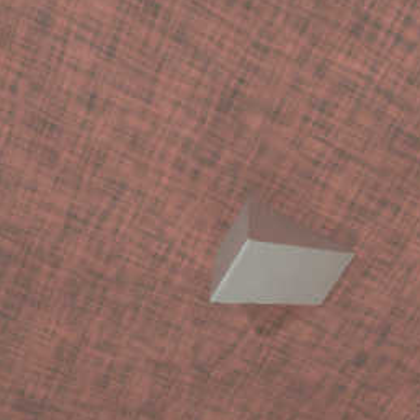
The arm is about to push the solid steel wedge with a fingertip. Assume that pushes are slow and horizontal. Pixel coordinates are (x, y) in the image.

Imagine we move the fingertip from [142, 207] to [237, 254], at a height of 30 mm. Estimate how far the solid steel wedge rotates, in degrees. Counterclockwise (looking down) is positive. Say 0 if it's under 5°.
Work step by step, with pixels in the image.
In the image, it goes mostly right.
The center of mass is at [270, 258]. Projected to the push's height, it's at [271, 271].
The push's line passes through the center of mass.
Pushing right, through the center of mass, slides it with almost no turn.
Answer: 0
